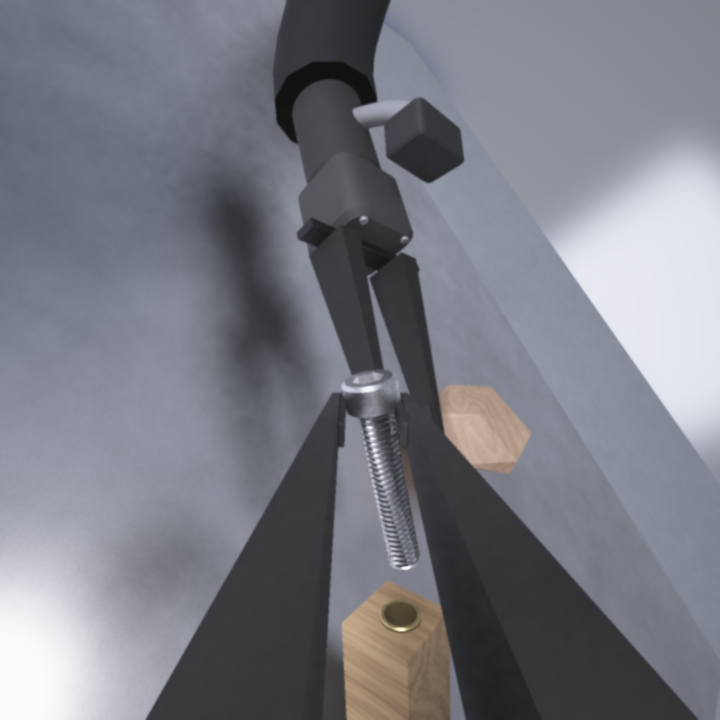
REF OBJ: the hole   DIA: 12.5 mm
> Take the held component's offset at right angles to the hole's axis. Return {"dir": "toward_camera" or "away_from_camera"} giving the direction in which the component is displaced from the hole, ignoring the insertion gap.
{"dir": "away_from_camera"}
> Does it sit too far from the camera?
Yes.
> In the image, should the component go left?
Yes
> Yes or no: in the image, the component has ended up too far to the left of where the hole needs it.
No
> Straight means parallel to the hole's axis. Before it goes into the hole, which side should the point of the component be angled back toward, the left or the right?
It should be angled back toward the left.
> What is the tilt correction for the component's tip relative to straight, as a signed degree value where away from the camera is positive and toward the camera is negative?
-7°
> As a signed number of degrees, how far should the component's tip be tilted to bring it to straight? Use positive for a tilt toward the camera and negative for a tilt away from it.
+7°
